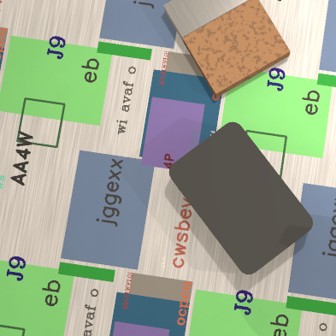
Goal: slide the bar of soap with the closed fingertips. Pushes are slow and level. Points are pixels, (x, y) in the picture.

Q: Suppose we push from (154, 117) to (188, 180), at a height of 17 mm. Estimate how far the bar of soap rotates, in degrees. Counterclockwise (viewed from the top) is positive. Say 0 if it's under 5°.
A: 12
